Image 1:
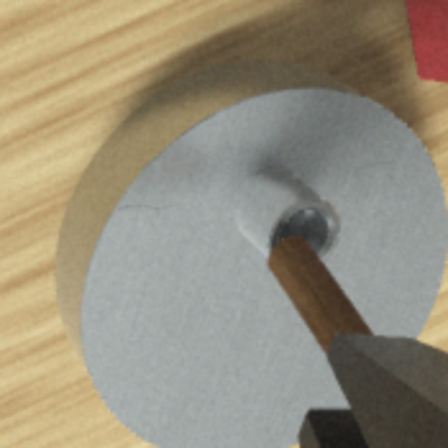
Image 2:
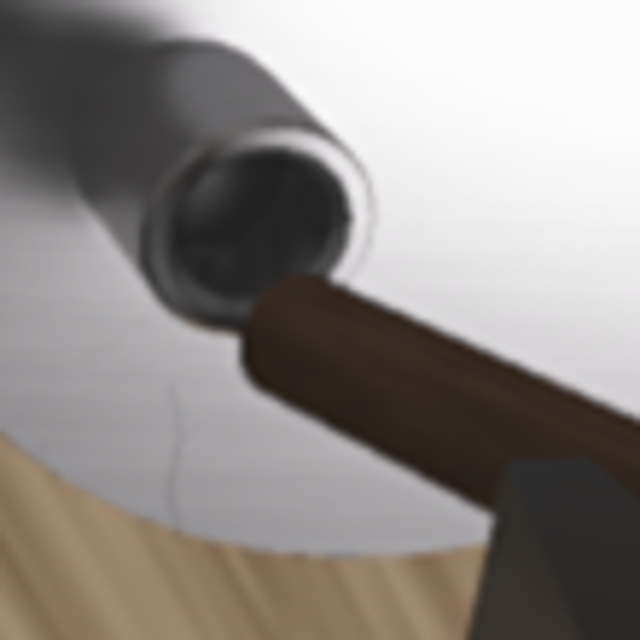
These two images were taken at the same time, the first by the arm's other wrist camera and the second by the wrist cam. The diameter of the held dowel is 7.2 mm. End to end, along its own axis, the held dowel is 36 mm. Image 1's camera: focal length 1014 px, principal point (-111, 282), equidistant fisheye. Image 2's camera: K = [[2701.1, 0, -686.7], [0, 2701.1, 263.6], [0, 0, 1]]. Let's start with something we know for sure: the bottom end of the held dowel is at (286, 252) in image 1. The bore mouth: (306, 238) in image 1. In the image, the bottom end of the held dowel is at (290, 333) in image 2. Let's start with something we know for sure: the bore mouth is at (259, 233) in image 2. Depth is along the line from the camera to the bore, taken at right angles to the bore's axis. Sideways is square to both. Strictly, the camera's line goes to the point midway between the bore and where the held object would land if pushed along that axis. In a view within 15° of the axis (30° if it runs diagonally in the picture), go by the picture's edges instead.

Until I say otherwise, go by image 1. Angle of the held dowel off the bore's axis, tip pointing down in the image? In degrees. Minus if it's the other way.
-9

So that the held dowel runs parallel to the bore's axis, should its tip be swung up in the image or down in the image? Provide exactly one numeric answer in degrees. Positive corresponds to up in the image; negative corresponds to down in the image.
-9

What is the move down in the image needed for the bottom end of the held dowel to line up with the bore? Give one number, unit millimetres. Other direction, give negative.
-3.6

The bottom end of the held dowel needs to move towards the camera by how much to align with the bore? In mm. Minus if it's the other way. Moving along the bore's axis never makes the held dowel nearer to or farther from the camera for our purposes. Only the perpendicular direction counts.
-3.3

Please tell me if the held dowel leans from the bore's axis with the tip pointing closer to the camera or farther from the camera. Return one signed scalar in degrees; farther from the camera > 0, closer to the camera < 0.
-14
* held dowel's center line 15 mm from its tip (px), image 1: (335, 322)
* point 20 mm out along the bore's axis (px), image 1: (371, 300)
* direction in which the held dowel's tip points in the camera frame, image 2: [-0.28, -0.28, 0.92]
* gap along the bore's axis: 2.9 mm
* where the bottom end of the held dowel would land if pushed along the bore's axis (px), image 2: (271, 310)
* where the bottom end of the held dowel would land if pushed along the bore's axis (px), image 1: (278, 244)

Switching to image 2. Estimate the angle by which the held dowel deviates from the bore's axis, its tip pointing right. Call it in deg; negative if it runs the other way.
-16

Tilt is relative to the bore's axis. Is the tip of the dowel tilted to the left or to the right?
The tip is tilted to the left.
